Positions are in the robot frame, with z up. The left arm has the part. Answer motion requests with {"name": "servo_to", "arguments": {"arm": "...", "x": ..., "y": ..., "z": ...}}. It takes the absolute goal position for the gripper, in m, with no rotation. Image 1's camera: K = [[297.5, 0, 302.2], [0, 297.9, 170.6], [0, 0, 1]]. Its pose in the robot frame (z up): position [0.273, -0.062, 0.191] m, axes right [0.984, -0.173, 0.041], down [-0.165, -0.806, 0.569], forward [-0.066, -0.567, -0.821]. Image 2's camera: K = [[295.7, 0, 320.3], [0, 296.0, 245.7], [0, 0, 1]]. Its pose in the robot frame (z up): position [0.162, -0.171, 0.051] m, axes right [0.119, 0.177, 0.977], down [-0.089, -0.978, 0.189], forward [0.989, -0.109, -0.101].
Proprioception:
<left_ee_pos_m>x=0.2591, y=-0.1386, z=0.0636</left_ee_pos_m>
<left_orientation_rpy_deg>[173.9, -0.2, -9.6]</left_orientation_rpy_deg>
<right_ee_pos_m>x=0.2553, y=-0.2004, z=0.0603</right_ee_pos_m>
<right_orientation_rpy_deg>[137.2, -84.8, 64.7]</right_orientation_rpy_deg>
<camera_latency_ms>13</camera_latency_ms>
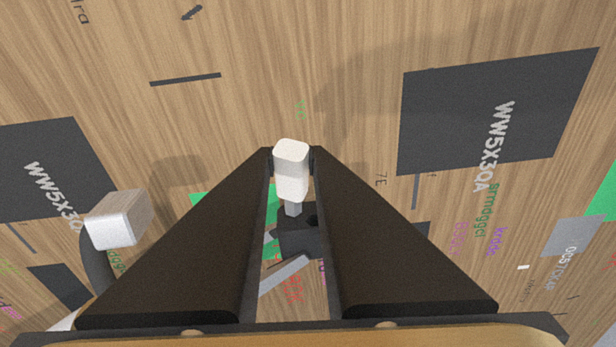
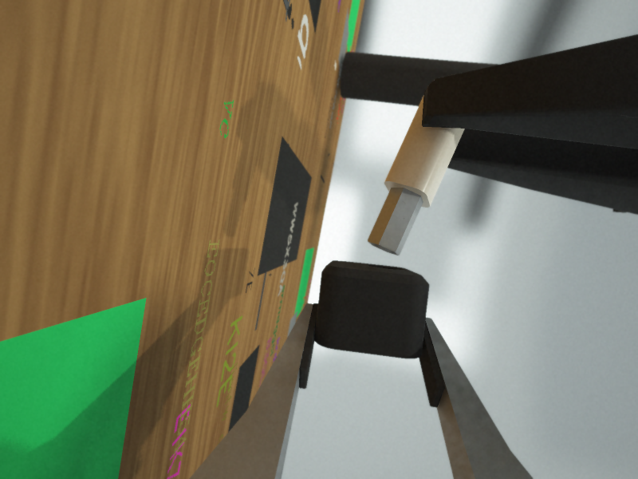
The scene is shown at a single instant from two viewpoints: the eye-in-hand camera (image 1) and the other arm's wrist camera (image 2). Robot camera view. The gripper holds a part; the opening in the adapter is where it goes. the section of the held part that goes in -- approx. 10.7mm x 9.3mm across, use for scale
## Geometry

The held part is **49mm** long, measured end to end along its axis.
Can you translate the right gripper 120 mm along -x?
{"name": "servo_to", "arguments": {"arm": "right", "x": 0.1353, "y": -0.2004, "z": 0.0603}}
